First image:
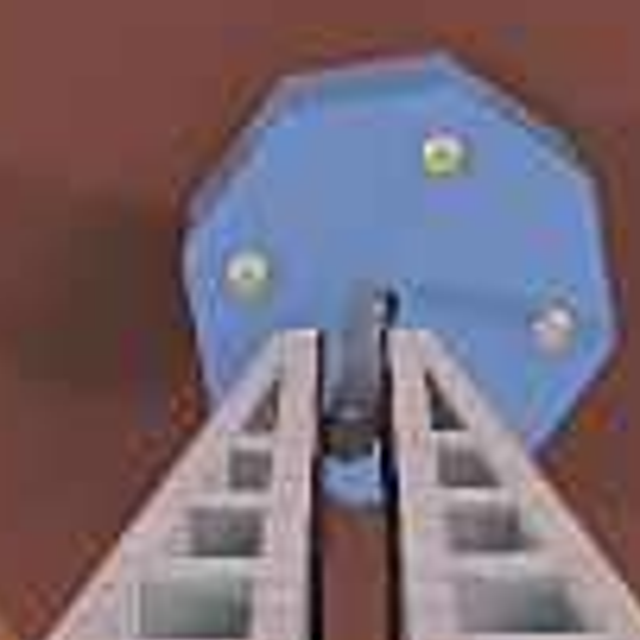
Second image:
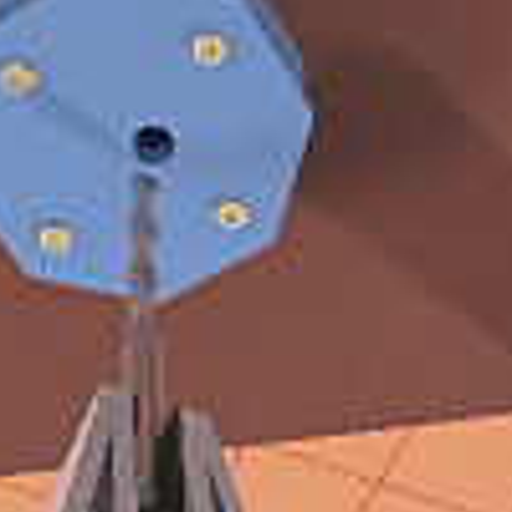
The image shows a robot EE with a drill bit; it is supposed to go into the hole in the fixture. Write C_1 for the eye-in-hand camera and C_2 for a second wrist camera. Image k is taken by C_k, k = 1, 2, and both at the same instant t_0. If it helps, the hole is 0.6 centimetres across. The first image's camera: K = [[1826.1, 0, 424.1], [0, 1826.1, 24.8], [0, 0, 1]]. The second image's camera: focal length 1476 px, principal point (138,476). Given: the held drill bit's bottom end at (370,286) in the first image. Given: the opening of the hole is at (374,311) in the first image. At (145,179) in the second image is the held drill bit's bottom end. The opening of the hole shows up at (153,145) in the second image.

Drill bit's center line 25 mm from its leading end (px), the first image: (364,335)
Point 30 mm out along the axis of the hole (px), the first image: (385,411)
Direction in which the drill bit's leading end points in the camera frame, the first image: [0.00, -0.05, 1.00]
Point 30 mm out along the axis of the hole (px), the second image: (149,246)
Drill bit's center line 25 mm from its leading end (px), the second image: (143,288)
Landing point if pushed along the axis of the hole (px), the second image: (146,170)
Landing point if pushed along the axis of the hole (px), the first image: (369,278)
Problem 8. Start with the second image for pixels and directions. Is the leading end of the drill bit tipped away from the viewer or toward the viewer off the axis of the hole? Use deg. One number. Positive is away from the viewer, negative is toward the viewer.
-8
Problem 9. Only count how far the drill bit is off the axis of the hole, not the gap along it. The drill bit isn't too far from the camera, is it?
Yes, it is.
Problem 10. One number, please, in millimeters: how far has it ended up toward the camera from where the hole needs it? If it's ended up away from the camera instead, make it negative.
-3.8 mm
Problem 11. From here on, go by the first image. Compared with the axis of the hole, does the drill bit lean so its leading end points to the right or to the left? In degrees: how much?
3° right
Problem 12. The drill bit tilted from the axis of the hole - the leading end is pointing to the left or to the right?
Right
